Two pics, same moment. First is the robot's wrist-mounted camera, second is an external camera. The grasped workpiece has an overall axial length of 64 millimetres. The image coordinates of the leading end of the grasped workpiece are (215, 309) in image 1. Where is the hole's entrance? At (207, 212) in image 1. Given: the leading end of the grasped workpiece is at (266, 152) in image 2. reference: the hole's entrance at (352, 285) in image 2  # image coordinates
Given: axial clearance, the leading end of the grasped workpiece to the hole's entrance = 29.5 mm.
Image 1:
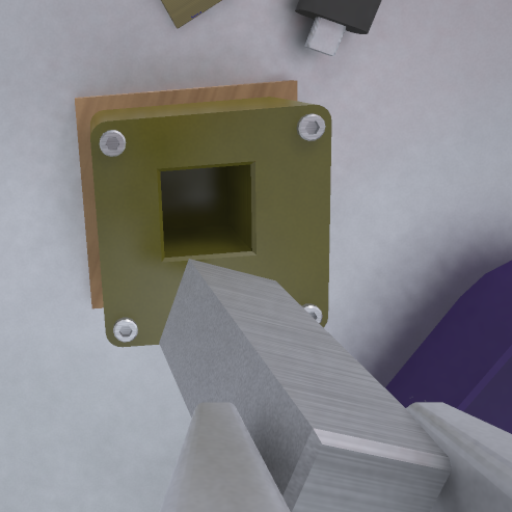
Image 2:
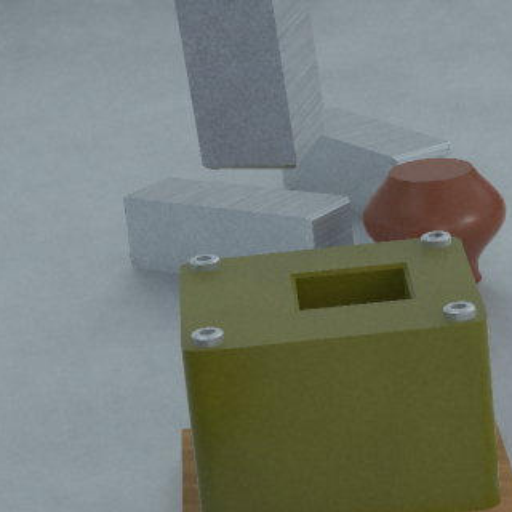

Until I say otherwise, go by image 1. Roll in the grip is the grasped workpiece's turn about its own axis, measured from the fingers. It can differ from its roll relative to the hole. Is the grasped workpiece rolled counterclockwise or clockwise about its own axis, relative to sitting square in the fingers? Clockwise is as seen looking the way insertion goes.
clockwise
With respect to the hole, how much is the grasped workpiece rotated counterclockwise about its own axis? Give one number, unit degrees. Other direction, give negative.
-21
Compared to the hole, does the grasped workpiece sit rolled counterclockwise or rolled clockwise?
clockwise
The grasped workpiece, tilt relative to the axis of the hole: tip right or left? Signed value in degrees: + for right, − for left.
-5
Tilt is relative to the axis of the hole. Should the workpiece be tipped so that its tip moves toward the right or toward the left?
Its tip should move toward the right.
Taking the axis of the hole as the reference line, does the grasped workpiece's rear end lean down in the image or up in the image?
down
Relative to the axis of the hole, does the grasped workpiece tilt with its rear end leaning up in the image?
no
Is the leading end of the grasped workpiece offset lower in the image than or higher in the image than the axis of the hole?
lower
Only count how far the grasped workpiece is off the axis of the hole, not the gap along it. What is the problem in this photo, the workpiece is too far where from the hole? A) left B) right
A
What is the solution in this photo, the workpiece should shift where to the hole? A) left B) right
B
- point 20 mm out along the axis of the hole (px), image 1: (223, 232)
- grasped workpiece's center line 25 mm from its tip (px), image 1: (254, 365)
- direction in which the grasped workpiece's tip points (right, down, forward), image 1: [-0.10, -0.29, 0.95]
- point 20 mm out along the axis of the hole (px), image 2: (343, 194)
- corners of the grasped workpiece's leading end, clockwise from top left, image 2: (239, 136), (320, 135), (294, 168), (211, 169)
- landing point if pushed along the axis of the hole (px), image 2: (280, 287)
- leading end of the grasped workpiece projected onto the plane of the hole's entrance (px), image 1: (194, 268)
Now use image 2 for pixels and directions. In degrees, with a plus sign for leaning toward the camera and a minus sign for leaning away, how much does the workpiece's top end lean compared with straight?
+5°
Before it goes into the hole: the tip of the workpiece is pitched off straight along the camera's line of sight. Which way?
Away from the lens
